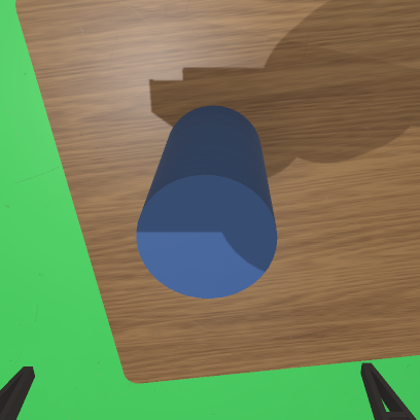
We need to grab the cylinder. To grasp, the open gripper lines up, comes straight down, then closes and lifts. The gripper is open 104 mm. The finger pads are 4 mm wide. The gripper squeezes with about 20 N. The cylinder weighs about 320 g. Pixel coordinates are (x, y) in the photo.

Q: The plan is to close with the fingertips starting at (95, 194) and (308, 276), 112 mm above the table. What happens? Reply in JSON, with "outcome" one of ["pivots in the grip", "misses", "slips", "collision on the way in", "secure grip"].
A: {"outcome": "secure grip"}
